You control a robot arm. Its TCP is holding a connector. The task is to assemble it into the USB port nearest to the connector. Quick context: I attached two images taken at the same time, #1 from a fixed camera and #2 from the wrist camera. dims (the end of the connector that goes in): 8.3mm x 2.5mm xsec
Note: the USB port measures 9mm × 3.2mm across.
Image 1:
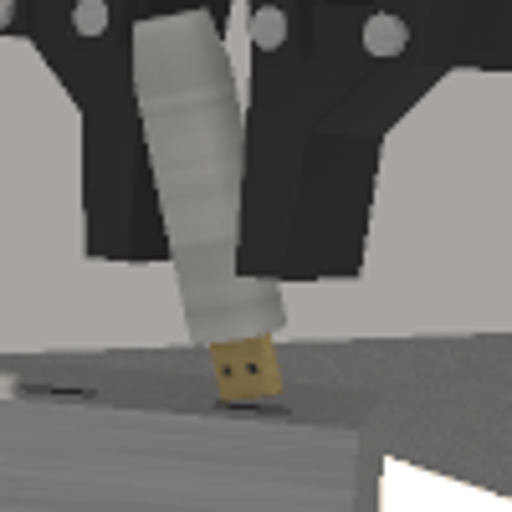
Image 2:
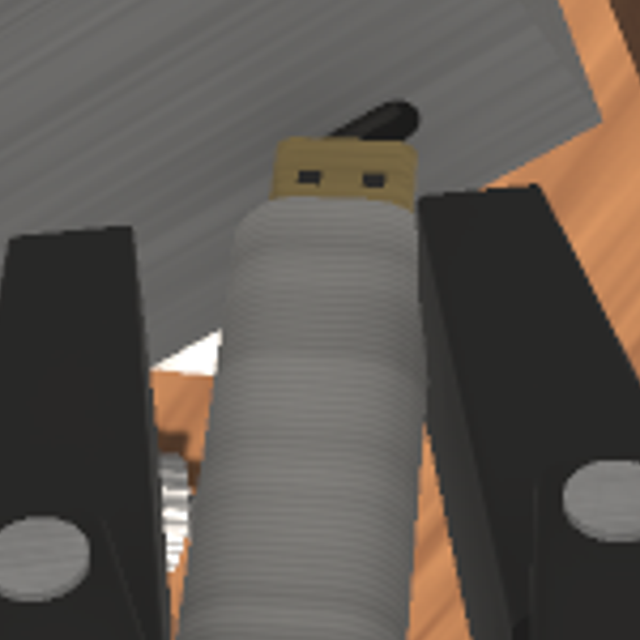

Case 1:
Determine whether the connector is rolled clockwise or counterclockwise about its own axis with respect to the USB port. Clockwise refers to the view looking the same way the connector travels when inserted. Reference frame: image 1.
Clockwise
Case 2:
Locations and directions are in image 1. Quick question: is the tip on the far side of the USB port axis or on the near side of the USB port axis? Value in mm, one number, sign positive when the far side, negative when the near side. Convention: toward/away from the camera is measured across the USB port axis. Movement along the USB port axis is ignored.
+0.7
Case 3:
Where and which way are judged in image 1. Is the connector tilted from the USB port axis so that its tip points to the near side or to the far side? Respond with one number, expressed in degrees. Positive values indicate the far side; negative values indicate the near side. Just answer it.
-2.5
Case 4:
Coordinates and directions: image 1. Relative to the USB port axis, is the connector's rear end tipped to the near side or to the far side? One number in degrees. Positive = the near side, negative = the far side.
-2.5
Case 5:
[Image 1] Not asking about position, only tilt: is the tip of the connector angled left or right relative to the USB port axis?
Right
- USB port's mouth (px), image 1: (251,407)
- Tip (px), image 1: (252,396)
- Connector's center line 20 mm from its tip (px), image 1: (214,221)
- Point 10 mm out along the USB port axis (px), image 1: (256,318)
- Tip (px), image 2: (346,150)
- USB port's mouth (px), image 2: (350,146)
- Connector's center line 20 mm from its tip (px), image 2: (315,427)
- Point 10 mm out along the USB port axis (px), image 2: (378,259)
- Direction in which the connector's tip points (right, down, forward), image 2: [0.12, -0.78, 0.61]
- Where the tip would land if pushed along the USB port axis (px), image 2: (344,138)
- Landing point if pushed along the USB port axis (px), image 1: (252,406)
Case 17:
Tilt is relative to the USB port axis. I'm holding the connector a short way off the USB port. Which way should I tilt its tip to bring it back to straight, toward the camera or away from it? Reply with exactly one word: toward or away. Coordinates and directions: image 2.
away
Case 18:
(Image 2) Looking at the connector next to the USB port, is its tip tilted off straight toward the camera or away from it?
Its tip is tilted off toward the camera.
